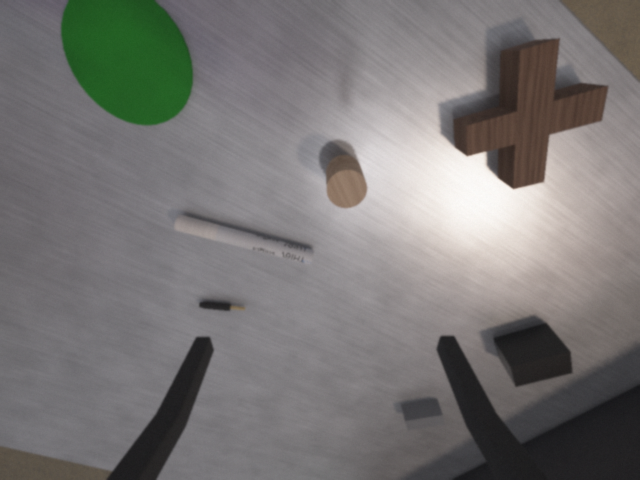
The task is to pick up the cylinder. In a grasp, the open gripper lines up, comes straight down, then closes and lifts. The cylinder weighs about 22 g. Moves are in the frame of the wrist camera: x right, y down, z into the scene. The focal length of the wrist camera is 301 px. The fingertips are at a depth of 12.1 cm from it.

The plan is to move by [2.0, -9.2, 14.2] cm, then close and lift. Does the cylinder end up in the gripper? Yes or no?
Yes

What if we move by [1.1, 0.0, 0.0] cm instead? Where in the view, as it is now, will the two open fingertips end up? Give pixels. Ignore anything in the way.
[238, 343] and [464, 343]

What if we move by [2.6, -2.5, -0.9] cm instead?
[273, 285] and [517, 283]

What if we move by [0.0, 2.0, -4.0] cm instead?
[159, 467] and [496, 467]

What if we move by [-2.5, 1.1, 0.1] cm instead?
[151, 369] and [375, 369]

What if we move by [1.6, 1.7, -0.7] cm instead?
[247, 394] and [487, 394]

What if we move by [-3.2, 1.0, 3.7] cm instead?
[177, 339] and [349, 338]

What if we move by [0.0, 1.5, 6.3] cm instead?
[248, 333] and [397, 332]

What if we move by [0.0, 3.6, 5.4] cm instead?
[245, 374] and [401, 373]
